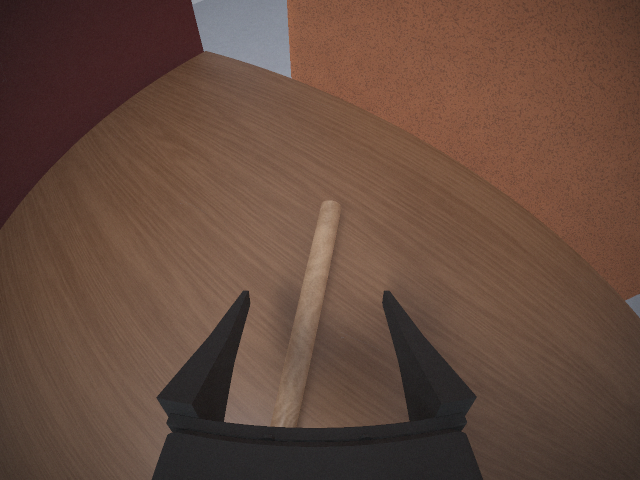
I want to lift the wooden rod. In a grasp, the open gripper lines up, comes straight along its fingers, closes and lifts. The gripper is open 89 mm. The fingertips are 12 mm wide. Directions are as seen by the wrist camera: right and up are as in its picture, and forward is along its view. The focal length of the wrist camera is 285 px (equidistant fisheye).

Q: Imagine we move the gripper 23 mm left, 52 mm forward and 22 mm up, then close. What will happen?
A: It's held firmly, and lifts cleanly.

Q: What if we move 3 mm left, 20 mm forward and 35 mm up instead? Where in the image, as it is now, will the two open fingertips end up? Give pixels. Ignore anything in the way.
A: (251, 244) and (374, 244)

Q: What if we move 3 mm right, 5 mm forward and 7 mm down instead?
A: (255, 305) and (385, 305)

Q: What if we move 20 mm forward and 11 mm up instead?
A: (255, 276) and (376, 276)

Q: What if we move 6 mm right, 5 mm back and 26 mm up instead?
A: (255, 258) and (393, 258)
